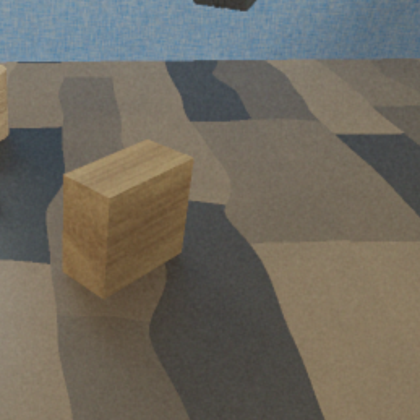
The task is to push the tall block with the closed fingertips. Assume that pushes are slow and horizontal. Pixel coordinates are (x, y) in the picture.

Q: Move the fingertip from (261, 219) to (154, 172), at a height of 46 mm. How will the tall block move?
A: It slides, and turns counterclockwise by about 45° (seen from above).
